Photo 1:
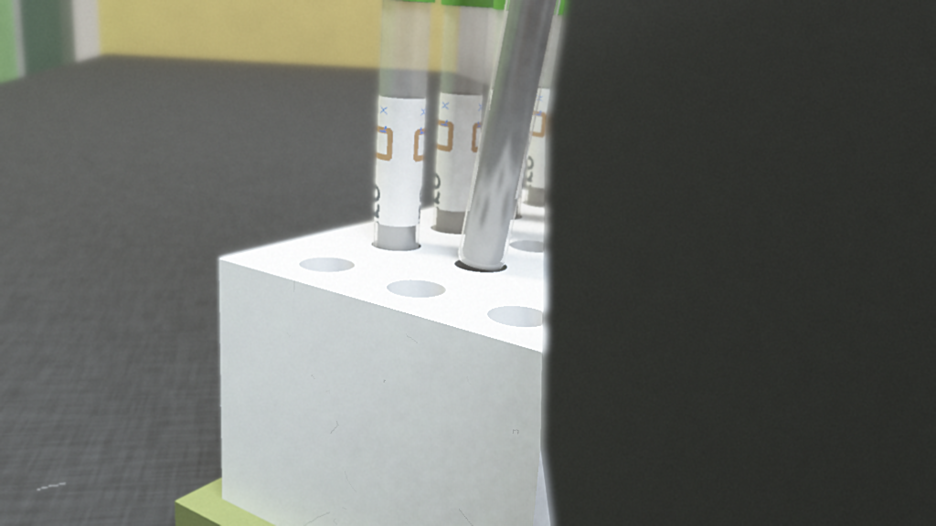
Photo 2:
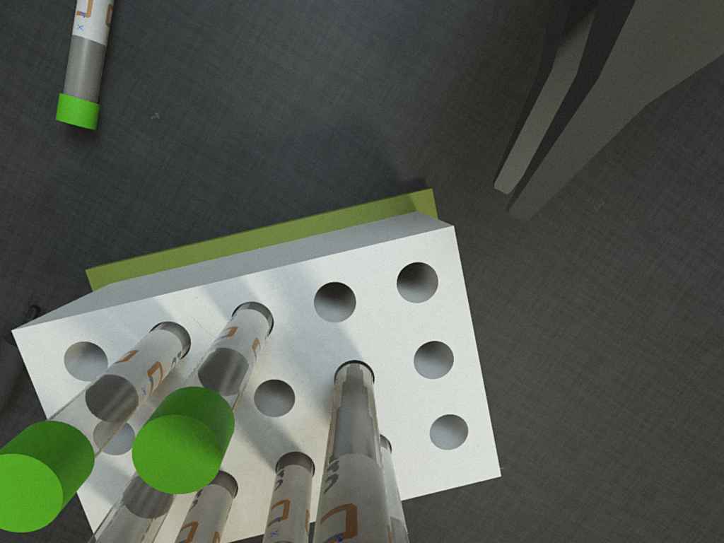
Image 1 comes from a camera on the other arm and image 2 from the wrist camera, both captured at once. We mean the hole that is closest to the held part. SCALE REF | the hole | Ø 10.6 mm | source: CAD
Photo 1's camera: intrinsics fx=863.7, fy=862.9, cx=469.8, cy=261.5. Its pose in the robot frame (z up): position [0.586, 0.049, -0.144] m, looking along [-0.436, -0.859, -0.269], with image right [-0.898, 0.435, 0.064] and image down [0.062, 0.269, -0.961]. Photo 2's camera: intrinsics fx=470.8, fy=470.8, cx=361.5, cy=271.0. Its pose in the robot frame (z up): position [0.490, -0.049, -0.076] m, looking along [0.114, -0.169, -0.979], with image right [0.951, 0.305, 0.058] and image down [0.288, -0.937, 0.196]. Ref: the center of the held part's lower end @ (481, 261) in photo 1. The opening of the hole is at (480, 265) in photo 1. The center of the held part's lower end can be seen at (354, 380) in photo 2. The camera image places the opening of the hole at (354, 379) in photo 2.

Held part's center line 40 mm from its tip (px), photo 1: (521, 57)
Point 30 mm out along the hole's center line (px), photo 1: (491, 111)
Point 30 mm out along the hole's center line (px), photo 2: (360, 443)
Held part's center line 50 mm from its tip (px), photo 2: (353, 480)
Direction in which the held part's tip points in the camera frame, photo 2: [-0.01, -0.07, 1.00]
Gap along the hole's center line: 0.7 mm
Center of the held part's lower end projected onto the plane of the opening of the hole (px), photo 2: (354, 379)
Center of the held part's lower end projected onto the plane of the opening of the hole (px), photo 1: (480, 265)
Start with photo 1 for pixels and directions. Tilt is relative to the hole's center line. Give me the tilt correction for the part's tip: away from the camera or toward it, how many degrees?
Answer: Toward the camera, 3°
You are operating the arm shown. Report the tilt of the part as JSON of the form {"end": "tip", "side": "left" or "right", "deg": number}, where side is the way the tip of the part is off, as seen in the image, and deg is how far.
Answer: {"end": "tip", "side": "left", "deg": 7}
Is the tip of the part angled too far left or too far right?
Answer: Too far left
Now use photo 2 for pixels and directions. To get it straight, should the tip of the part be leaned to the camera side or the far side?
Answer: Lean it 7° to the camera side.
